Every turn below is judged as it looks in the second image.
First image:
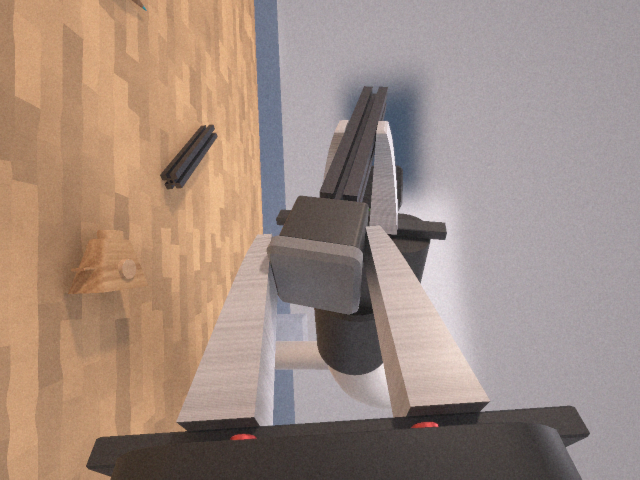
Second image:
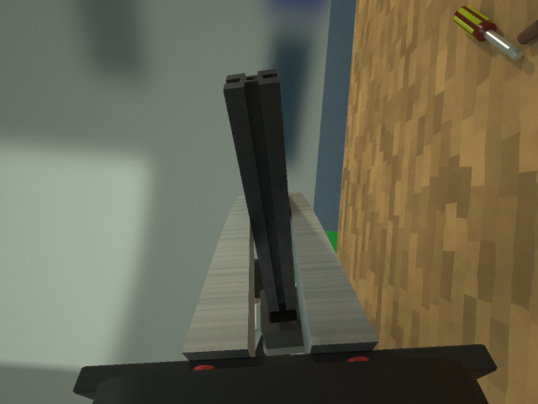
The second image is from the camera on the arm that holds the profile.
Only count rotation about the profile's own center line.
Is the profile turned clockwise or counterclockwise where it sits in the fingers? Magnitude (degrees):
1° counterclockwise
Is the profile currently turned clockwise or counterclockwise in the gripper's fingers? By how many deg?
1° counterclockwise
